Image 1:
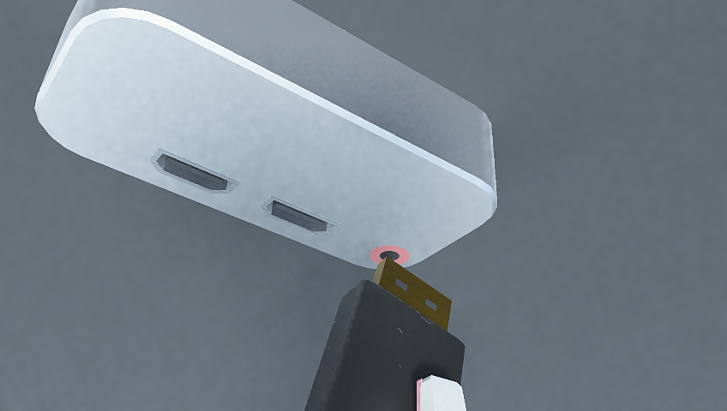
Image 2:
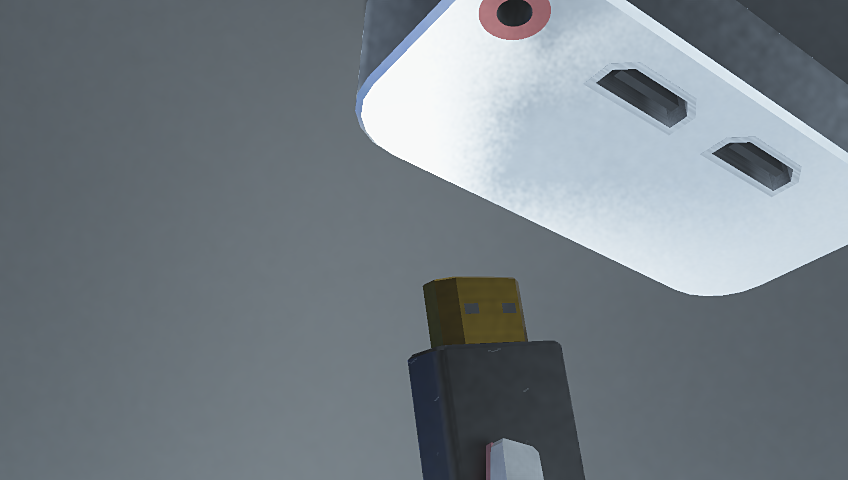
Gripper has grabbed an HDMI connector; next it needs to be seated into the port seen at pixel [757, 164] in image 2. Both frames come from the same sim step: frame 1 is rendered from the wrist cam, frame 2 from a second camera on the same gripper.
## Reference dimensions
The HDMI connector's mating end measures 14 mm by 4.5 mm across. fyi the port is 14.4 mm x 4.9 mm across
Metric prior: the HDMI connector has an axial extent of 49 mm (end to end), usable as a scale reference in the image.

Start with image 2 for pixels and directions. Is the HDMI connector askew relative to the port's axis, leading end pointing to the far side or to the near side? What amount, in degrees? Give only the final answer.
21° to the near side
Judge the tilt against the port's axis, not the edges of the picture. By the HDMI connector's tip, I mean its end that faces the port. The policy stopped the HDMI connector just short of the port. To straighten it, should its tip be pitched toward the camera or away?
Its tip should be pitched away from the camera.
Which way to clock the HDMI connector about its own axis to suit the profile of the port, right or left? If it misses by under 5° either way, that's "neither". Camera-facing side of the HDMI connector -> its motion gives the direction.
neither
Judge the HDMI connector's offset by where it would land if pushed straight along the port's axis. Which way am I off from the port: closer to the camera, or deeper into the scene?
Closer to the camera.
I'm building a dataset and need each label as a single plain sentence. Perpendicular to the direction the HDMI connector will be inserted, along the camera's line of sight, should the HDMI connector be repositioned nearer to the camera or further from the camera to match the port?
It should be repositioned further from the camera.
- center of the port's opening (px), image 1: (193, 174)
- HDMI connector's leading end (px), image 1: (411, 284)
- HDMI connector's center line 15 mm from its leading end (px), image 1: (397, 349)
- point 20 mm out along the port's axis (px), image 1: (173, 266)
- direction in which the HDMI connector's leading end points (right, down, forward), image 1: [0.21, -0.58, 0.79]
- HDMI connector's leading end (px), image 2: (475, 280)
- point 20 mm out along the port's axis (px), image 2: (786, 281)
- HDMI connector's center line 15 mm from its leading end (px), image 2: (493, 394)
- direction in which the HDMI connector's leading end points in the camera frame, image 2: [-0.13, -0.96, 0.26]
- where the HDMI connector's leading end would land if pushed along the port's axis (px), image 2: (474, 155)
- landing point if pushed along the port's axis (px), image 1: (412, 183)
